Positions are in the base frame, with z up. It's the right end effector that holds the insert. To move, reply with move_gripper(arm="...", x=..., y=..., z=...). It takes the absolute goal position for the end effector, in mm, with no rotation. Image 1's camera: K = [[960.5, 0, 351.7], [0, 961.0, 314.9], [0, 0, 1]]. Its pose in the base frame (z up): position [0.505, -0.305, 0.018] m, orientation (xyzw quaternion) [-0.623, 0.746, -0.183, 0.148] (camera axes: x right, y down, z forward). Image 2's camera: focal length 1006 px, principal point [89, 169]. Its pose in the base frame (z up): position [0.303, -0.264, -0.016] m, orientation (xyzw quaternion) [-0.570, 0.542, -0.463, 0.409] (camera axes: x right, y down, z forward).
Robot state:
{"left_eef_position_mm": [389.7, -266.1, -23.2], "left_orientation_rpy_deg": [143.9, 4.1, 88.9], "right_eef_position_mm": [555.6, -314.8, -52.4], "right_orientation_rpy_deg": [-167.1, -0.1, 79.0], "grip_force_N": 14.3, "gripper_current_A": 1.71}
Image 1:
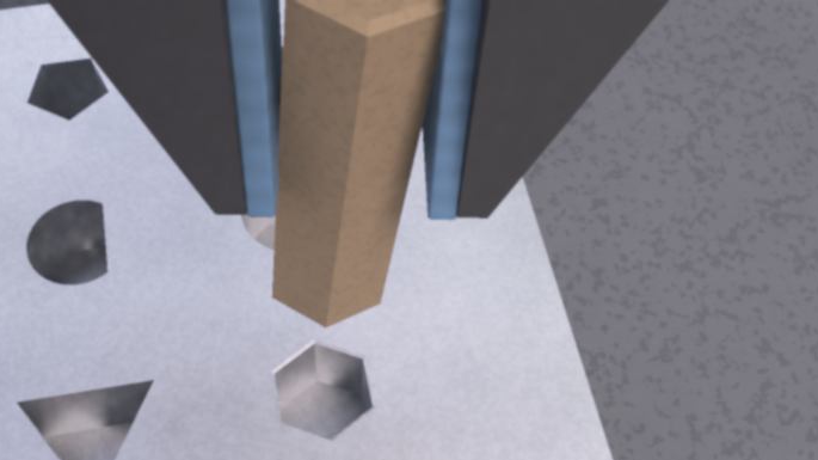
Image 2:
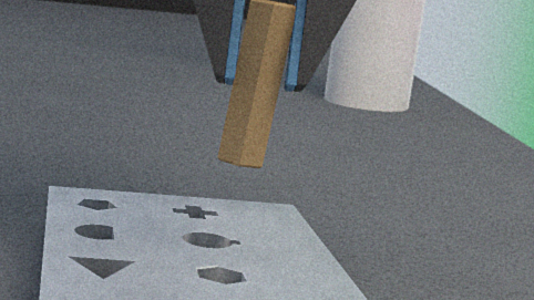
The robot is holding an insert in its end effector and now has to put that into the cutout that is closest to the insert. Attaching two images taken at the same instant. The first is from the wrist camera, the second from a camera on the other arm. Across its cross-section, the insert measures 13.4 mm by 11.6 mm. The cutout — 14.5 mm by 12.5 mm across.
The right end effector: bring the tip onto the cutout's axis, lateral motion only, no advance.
move_gripper(arm="right", x=555.7, y=-313.8, z=-52.4)

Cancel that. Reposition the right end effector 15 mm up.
move_gripper(arm="right", x=555.6, y=-314.8, z=-37.4)
